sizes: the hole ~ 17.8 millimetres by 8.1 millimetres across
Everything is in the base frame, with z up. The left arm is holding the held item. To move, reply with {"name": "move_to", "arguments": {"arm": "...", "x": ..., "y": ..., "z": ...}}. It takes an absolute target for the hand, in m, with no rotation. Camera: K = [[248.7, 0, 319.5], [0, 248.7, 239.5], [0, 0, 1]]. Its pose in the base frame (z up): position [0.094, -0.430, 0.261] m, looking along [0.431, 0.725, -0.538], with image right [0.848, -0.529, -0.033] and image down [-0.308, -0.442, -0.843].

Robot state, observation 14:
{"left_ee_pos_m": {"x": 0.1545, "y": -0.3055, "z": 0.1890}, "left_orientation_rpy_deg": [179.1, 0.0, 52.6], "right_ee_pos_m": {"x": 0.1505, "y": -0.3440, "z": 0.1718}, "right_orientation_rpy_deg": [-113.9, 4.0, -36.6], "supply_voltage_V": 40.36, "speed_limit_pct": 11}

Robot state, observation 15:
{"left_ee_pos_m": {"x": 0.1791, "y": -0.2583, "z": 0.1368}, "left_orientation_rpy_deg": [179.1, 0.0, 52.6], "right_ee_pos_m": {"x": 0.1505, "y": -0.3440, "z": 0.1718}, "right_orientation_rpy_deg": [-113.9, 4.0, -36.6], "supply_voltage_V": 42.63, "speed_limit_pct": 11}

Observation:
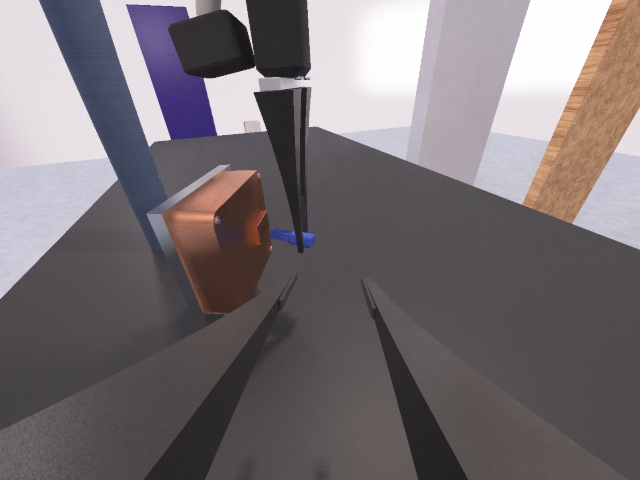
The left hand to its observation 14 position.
{"name": "move_to", "arguments": {"arm": "left", "x": 0.1545, "y": -0.3055, "z": 0.1890}}
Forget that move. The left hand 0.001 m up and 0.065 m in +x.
{"name": "move_to", "arguments": {"arm": "left", "x": 0.2441, "y": -0.2583, "z": 0.1378}}
